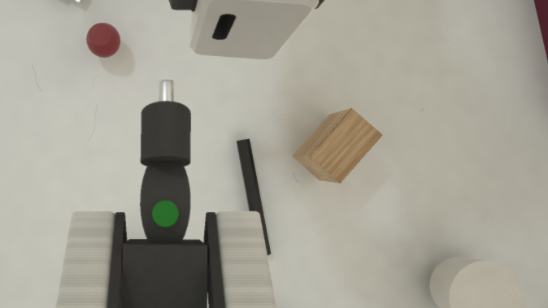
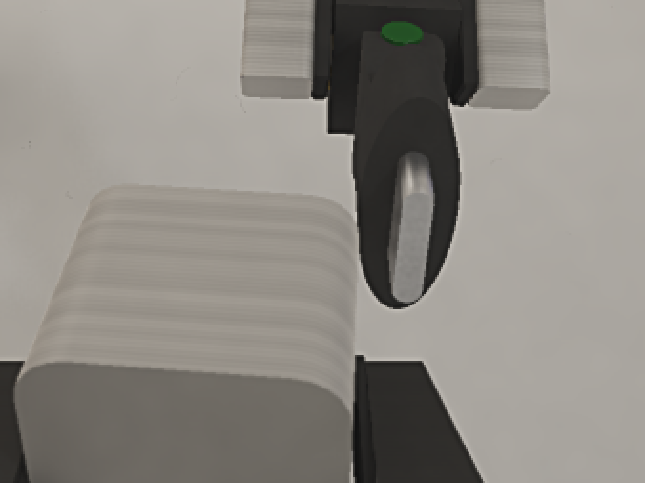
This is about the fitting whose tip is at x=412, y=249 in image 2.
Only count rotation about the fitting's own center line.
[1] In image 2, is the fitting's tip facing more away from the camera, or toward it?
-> Toward
